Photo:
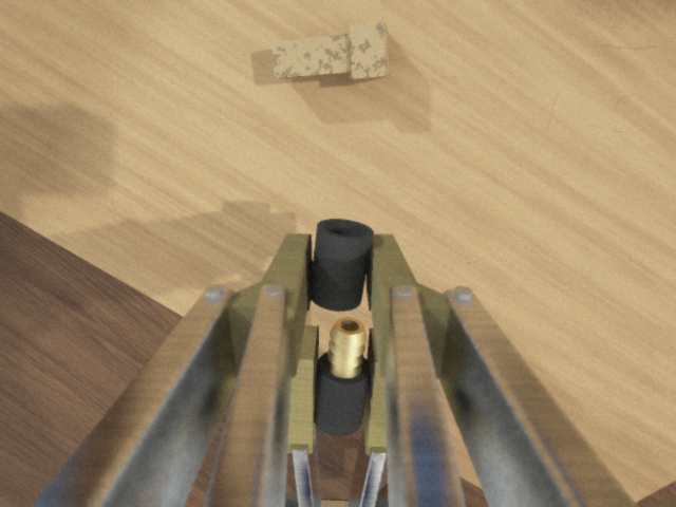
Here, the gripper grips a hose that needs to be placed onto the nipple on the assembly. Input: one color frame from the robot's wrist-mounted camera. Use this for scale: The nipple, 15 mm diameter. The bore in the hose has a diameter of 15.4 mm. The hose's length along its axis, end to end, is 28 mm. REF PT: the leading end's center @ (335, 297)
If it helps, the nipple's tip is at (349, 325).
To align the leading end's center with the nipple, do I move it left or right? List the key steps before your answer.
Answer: Leading end at (335, 297), nipple at (349, 325)
Gap along the axis ≈ 11.9 mm
Pushed straight on, it lands at (332, 323)
Its miss has a component of 17.3 px left
Scale that way ≈ 2.57 px/mm
Offset = 17.3 / 2.57 = 6.7 mm
=> Right
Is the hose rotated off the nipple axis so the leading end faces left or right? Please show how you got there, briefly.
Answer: Leading end at (335, 297)
20 mm back along its center line: (342, 248)
If it were straight, that would be at (340, 249)
The difference has a component of 1.6 px right
At about 2.82 px/mm, that's 1.6 / 2.82 = 0.6 mm
Its rear end leans asin(0.6 / 20) = 2° that way, so its leading end points left
=> Left
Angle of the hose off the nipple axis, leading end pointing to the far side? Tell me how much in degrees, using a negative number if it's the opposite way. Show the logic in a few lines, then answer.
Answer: If it were straight, the hose would be seen about 59° from end-on
It's seen about 60° from end-on
Its rear end leans 60 - 59 = 1° to the far side, so its leading end points to the near side
=> -1
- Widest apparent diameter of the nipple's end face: 30 px
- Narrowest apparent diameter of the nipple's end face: 17 px
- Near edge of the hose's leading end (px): (333, 311)
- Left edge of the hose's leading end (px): (309, 293)
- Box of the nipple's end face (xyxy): [334, 317, 364, 334]
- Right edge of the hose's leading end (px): (361, 301)
